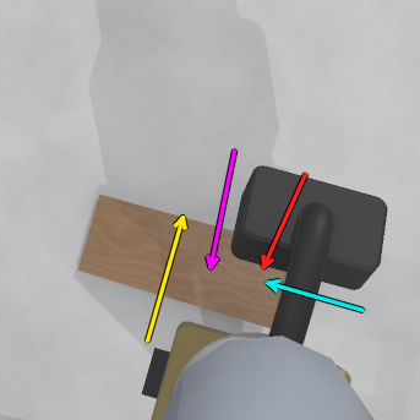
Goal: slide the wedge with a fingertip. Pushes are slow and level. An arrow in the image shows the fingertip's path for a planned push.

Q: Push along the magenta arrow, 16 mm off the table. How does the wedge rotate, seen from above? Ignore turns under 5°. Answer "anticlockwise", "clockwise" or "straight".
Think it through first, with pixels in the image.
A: The push goes from (234, 150) to (210, 267).
In the image, it goes mostly down.
The center of mass is at (209, 267).
The push's line passes through the center of mass.
Pushing down, through the center of mass, slides it with almost no turn.
Answer: straight
